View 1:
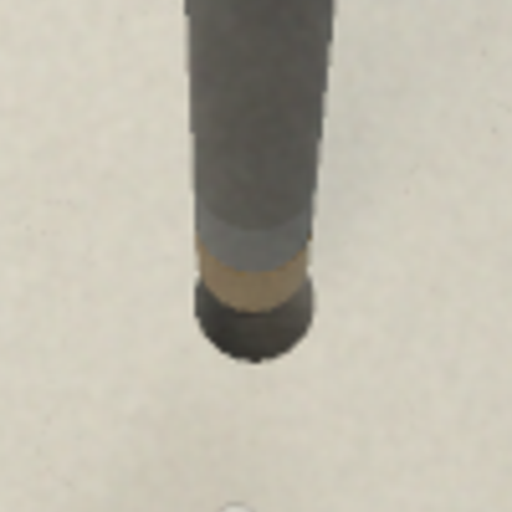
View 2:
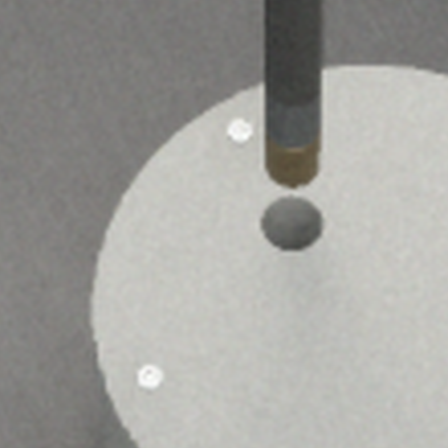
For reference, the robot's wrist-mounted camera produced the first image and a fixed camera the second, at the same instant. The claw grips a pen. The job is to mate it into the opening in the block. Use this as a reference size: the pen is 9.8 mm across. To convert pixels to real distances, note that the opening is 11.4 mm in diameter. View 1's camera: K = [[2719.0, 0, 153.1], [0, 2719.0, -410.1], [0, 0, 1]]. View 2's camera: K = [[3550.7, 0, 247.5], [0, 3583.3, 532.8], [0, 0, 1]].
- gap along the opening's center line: 18.6 mm
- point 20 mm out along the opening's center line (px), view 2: (294, 165)
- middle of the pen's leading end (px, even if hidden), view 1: (252, 257)
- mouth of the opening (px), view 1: (254, 300)
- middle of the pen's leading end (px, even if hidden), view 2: (292, 166)
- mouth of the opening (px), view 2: (292, 223)
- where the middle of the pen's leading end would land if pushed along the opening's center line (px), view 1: (253, 308)
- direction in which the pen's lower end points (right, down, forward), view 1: [0.02, 0.47, 0.88]
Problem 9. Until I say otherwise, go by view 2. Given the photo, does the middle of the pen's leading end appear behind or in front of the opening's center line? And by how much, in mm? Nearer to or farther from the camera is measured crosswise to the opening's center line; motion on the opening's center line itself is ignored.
0.6 mm behind
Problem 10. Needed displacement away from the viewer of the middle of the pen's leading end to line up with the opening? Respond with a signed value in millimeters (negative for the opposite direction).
-0.6
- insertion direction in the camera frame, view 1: [0.03, 0.47, 0.88]
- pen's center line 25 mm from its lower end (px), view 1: (254, 177)
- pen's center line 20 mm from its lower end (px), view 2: (292, 105)
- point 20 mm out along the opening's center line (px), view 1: (253, 245)
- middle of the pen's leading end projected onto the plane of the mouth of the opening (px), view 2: (290, 220)
